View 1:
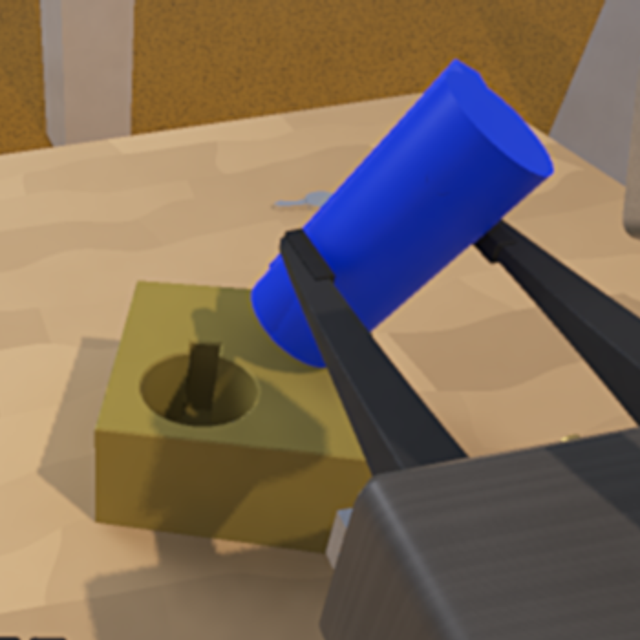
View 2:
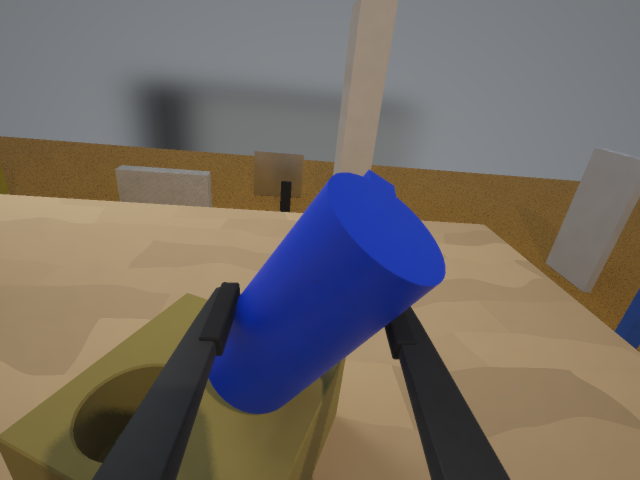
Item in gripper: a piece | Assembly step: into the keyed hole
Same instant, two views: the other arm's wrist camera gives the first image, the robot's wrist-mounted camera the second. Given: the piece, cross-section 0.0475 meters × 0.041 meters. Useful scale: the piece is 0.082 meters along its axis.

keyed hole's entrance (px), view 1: (198, 387)
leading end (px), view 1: (296, 322)
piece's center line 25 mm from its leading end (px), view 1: (348, 271)
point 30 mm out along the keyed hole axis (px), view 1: (207, 314)
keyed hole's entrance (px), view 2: (139, 406)
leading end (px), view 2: (254, 360)
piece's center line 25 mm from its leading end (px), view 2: (285, 329)
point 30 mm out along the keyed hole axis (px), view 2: (128, 344)
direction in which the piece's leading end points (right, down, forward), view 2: [-0.54, 0.64, 0.55]
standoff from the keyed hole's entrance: 10.6 mm
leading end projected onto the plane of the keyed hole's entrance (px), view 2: (253, 380)
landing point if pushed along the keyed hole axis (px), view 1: (291, 346)

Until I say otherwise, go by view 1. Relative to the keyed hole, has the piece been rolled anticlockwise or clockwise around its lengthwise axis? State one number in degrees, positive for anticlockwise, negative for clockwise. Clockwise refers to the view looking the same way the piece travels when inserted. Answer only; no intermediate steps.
21

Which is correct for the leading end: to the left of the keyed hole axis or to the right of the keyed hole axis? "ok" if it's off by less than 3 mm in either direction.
right

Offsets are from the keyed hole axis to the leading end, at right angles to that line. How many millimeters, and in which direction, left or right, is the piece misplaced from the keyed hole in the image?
30.0 mm, right

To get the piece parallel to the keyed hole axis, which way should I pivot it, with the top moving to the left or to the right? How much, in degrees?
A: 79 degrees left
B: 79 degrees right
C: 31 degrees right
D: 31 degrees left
D

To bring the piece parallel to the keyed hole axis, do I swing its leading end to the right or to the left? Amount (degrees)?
31 degrees right

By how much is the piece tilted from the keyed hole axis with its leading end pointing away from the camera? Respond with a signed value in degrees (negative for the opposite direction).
1

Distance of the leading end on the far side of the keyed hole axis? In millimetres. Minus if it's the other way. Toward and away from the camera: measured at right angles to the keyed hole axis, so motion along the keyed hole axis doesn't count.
30.2

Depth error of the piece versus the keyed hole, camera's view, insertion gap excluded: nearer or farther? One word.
farther

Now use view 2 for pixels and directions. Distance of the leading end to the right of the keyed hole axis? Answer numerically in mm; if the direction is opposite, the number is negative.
42.5
